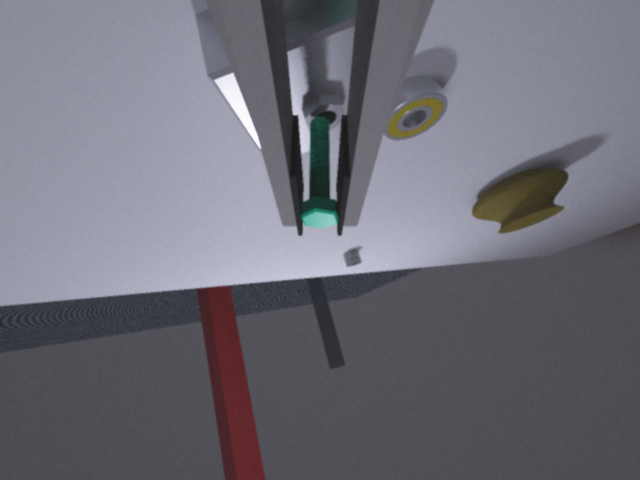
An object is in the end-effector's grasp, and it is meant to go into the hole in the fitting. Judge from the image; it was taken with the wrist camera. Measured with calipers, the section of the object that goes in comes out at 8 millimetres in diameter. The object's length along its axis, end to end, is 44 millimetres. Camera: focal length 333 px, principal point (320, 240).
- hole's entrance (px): (325, 119)
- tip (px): (319, 123)
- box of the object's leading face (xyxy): [310, 116, 329, 130]
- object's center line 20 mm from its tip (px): (319, 164)
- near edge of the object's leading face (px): (317, 116)
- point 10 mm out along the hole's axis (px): (332, 139)
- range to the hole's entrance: 14.5 cm
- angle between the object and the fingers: 90°
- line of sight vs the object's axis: 46°
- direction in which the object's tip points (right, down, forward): [0.00, -0.91, 0.42]
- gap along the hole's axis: 3.0 mm
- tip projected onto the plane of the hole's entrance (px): (317, 117)
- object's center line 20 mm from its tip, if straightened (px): (333, 165)
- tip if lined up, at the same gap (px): (327, 124)

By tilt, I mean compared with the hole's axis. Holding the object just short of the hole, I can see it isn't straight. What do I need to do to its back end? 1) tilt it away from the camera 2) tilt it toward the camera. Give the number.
1

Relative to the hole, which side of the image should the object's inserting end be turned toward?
Left

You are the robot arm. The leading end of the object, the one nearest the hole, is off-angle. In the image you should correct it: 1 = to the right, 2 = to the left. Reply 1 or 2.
2

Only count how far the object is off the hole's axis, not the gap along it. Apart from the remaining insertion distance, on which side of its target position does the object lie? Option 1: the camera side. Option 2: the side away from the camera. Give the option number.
1

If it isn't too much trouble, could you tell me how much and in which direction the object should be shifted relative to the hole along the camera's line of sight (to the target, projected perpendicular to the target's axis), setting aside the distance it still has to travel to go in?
2.5 mm away from the camera

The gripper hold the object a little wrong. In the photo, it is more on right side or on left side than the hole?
Left side

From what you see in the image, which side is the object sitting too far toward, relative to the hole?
The left
